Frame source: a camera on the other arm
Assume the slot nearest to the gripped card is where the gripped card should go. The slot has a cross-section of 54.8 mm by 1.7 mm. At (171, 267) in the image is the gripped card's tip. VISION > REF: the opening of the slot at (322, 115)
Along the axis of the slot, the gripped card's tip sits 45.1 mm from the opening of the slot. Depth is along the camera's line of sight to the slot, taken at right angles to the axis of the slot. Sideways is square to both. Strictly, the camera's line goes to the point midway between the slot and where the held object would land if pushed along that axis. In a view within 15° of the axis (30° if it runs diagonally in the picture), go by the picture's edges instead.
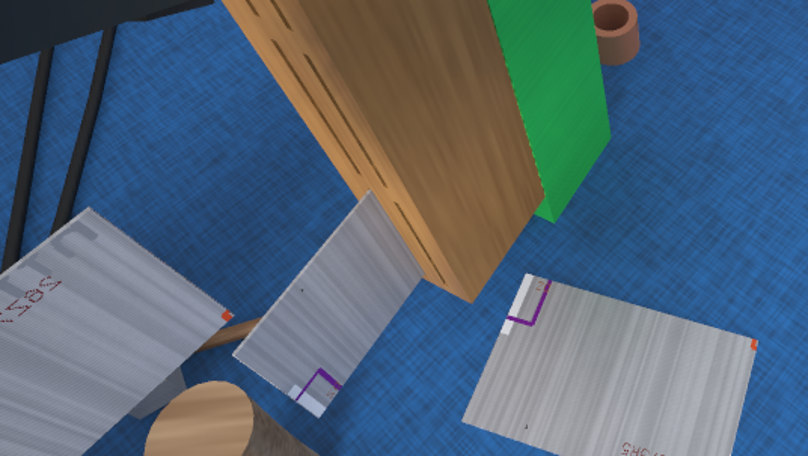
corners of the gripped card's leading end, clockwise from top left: (93, 209), (230, 310), (232, 312), (96, 212)
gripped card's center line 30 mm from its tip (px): (37, 381)
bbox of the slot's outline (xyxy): [271, 41, 362, 175]
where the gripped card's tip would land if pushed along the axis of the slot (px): (316, 112)
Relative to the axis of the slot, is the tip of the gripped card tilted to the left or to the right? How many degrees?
right, 7°
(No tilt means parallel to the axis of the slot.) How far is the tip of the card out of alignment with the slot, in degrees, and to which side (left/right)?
7 degrees, right
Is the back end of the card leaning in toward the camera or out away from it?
away
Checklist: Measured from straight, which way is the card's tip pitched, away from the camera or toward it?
The tip is pitched 8° toward the camera.
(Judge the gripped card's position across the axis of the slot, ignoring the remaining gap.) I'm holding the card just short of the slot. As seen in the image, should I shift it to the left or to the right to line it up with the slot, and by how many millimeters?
To the right, 1.4 mm
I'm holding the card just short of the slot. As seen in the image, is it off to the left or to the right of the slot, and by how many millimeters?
To the left, 1.4 mm
